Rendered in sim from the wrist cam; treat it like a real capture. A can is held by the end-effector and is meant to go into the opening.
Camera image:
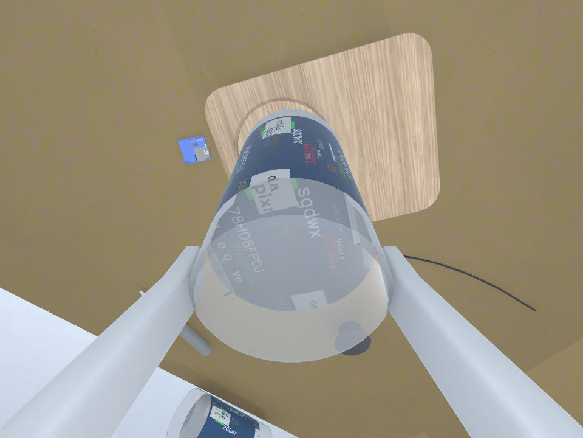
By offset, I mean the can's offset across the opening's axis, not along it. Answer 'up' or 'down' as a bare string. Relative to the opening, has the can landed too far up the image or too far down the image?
down
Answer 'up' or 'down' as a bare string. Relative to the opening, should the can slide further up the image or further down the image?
up
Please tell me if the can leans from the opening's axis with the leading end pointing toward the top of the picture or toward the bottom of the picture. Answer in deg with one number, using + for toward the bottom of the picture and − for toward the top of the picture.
-7
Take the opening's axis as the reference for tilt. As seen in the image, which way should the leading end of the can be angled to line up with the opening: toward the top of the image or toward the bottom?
bottom
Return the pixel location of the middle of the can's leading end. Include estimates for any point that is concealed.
(291, 158)
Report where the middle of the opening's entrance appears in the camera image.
(283, 151)
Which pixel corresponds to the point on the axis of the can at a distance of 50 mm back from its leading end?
(291, 194)
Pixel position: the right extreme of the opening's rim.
(330, 151)
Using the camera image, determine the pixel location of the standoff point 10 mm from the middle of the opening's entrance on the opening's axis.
(283, 155)
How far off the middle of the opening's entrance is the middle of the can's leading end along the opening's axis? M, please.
Can't tell exactly from nearly end-on: probably 0.006 to 0.028 m. A look from the side would settle it.
